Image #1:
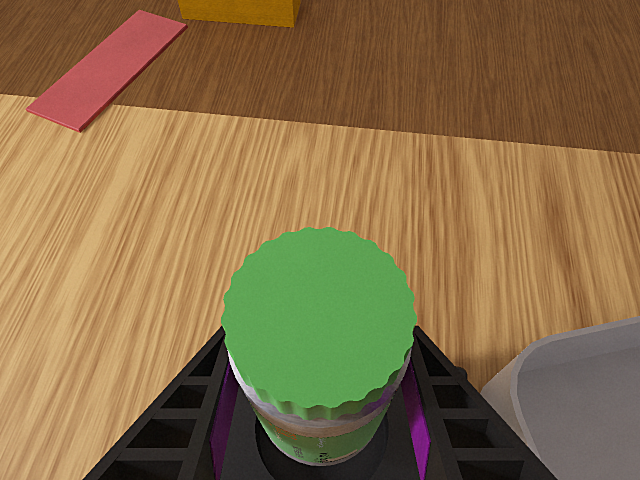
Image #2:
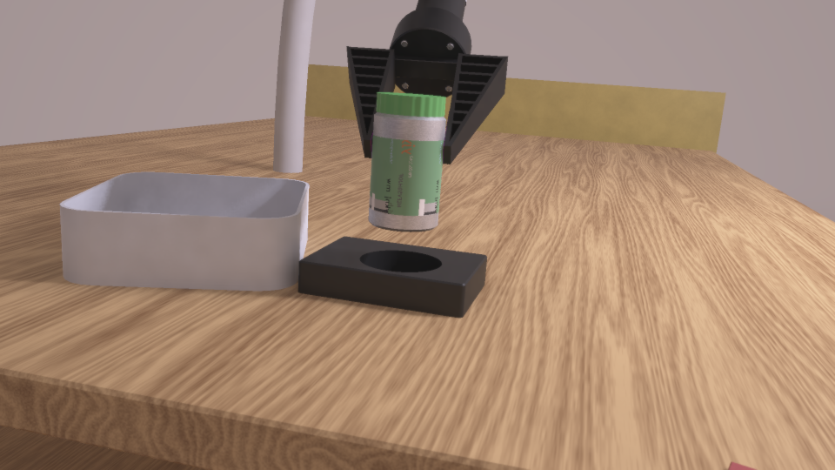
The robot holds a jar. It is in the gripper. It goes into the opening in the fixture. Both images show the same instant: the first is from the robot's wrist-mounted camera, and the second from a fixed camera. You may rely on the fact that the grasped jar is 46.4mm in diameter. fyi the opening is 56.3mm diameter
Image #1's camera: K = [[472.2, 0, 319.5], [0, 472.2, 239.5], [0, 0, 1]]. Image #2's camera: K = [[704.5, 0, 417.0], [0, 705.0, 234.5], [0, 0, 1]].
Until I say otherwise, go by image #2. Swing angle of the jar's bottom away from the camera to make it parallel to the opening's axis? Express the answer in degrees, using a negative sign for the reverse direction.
0
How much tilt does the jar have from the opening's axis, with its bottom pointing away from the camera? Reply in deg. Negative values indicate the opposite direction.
0
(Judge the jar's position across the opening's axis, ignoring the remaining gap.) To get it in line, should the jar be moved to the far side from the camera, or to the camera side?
To the far side from the camera, 4.1 mm.
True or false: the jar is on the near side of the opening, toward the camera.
True
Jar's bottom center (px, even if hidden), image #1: (320, 399)
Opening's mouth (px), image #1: (321, 424)
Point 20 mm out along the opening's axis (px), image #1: (321, 414)
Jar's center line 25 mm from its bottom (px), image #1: (320, 381)
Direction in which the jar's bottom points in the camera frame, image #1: [0.01, 0.53, 0.85]
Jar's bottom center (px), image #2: (402, 224)
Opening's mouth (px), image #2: (400, 260)
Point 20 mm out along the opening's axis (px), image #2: (402, 232)
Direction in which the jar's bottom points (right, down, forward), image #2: [-0.07, 0.97, 0.23]
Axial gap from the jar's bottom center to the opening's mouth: 26.1 mm
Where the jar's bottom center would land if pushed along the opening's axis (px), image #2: (400, 262)
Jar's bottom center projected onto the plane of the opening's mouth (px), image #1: (321, 414)
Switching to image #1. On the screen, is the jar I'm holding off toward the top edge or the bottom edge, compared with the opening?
top
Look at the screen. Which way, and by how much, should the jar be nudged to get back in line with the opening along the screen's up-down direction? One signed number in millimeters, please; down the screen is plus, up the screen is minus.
+4.1 mm
